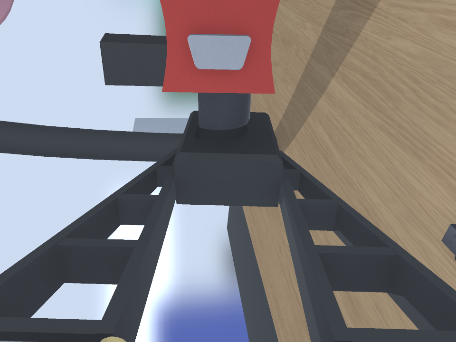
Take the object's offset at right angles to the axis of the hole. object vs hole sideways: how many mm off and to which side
0.8 mm, right
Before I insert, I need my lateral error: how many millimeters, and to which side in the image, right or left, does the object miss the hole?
0.8 mm, right
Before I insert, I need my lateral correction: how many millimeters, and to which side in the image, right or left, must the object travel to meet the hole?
0.8 mm, left
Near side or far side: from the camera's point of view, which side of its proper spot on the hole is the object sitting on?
Near side
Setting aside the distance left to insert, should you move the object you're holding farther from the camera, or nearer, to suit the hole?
Farther
